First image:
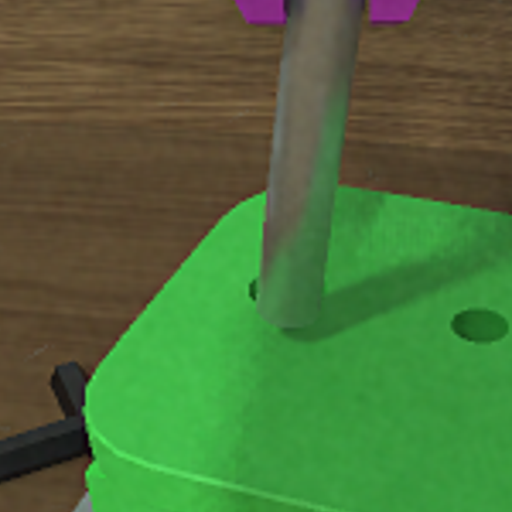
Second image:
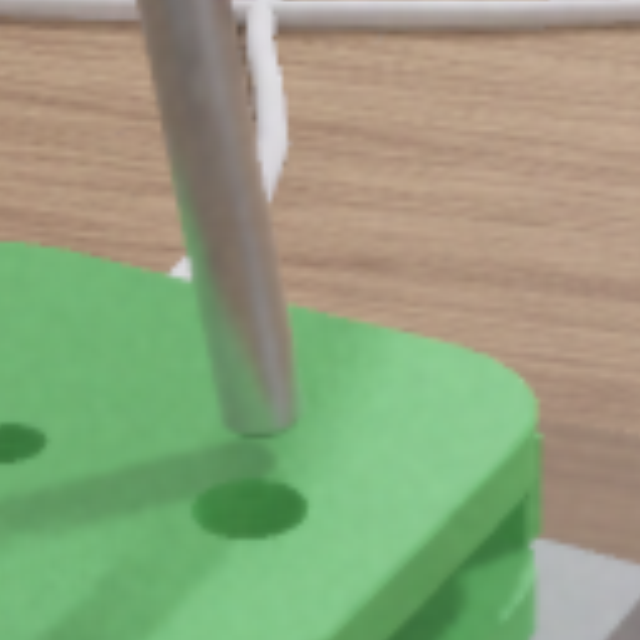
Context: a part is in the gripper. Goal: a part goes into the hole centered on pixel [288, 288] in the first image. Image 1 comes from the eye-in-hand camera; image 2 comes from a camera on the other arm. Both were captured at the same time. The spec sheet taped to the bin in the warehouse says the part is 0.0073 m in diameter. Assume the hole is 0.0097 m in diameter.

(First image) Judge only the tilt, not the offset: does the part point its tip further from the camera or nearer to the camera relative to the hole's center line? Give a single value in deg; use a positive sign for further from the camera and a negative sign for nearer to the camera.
4
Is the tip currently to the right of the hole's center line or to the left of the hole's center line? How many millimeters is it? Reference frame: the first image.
left, 0.3 mm
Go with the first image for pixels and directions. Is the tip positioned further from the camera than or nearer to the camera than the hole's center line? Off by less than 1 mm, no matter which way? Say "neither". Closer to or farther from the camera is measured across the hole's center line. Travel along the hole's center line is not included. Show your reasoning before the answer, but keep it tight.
The first image: tip at [287, 314], hole at [288, 288]
The second image: tip at [265, 425], hole at [250, 509]
Let g be the gap along the axis, d the offset away from the first image's camera, and s the offset to the right in the first image
s ≈ -0.3 mm
In the first image it looks -3.0 mm out along the axis: 0.83 g + 0.56 d = -3.0
In the second image it looks 7.0 mm out along the axis: 0.86 g - 0.51 d + 0.08 s = 7.0
Solving: g = 2.7 mm, d = -9.3 mm
Answer: nearer
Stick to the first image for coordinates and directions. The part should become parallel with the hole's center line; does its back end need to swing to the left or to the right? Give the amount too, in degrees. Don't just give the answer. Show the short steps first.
Tip at [287, 314]
30 mm back along its center line: [316, 78]
If it were straight, that would be at [276, 69]
The difference has a component of 38.8 px to the right
At about 10.16 px/mm, that's 38.8 / 10.16 = 3.8 mm
Its back end leans asin(3.8 / 30) = 7° that way, so its tip points to the left
Answer: left, 7 degrees
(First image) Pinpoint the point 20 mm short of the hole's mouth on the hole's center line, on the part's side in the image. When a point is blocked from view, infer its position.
[282, 140]
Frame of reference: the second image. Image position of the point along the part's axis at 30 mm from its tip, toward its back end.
[199, 81]
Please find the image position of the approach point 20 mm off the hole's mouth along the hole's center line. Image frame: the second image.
[235, 289]
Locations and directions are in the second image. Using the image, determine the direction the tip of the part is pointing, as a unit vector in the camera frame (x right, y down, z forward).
[0.10, 0.82, 0.56]
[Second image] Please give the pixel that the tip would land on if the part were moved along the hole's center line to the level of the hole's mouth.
[267, 452]
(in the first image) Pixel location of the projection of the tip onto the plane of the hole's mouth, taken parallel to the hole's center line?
[288, 333]
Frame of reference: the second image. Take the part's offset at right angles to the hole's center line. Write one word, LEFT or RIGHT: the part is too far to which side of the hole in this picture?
RIGHT
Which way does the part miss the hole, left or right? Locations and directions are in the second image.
right
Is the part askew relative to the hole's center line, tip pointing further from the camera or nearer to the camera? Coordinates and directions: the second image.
nearer
